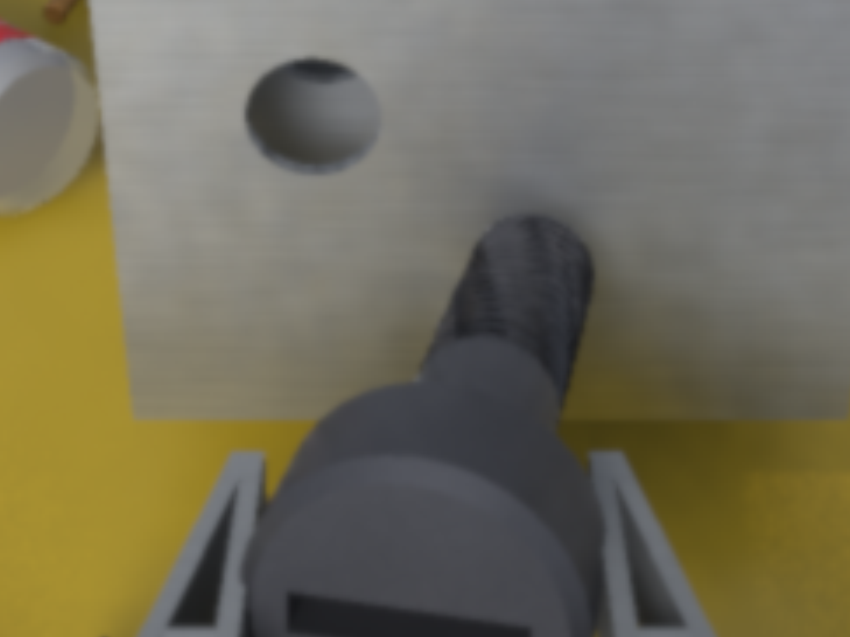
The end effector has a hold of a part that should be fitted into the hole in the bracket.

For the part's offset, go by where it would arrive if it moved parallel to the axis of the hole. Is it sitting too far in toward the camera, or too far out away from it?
Too far out away from it
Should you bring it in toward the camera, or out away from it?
In toward the camera
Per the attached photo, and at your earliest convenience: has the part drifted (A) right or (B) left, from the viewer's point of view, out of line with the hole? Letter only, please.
A
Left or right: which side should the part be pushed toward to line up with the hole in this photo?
left
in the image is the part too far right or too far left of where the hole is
too far right
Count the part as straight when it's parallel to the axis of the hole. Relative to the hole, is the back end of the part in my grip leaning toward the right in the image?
No
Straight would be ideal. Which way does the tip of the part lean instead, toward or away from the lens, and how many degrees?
Away from the lens, 12°
